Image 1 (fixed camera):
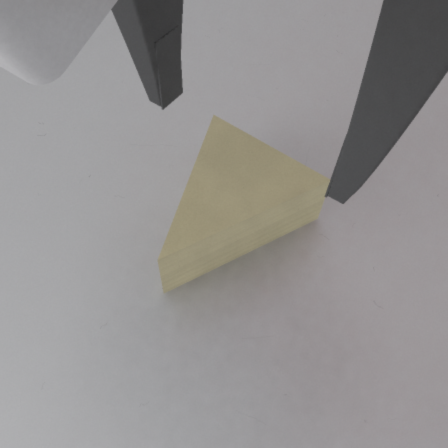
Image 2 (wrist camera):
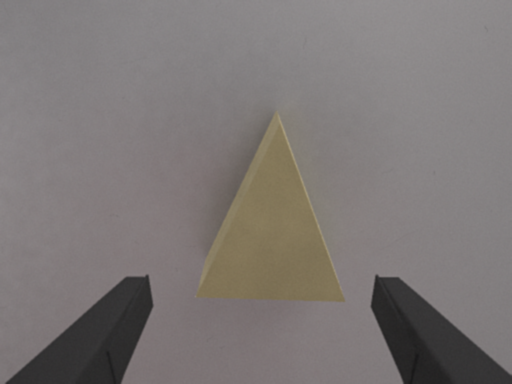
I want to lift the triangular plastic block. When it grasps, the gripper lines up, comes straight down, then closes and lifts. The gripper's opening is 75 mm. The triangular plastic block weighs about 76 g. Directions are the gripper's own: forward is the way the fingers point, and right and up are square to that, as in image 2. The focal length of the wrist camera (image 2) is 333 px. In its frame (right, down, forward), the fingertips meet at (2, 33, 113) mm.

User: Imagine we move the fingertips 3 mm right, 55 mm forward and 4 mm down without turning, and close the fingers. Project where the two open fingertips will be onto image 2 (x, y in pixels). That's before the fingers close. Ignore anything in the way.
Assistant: (192, 224) and (343, 224)

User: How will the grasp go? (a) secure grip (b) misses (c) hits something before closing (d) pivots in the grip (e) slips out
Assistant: a

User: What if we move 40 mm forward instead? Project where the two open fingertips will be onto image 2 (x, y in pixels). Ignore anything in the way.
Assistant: (178, 232) and (345, 232)

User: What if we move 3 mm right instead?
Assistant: (159, 290) and (381, 290)

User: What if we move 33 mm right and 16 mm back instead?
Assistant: (244, 326) and (502, 327)
